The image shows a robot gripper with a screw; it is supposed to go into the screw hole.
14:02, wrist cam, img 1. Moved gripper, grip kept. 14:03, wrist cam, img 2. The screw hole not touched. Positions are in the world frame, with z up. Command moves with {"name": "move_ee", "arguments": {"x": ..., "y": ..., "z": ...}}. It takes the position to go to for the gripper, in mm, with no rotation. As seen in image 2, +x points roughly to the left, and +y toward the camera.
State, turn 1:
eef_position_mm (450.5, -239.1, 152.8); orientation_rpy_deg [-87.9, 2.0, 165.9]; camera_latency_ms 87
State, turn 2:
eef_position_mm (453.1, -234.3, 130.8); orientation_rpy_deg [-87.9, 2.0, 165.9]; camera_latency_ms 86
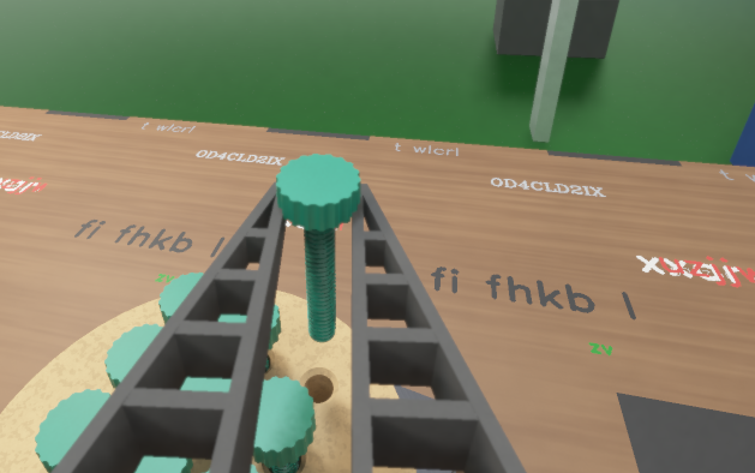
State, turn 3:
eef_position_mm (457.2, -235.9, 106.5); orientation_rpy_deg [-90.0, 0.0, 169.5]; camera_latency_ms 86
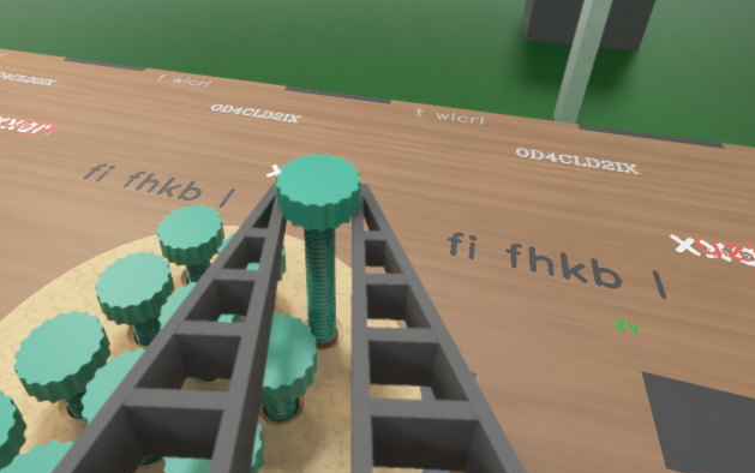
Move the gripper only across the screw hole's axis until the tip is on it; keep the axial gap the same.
{"name": "move_ee", "arguments": {"x": 457.0, "y": -237.0, "z": 106.5}}

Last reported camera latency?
86 ms
